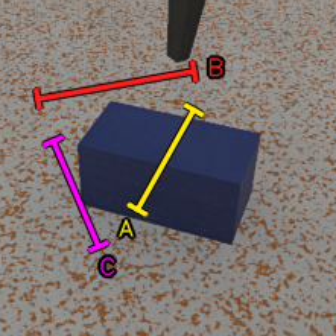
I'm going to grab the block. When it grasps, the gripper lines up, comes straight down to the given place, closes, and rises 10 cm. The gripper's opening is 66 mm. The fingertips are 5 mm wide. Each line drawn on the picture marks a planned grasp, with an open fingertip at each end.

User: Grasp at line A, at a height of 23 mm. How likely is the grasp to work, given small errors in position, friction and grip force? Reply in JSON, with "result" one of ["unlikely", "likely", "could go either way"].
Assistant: {"result": "likely"}
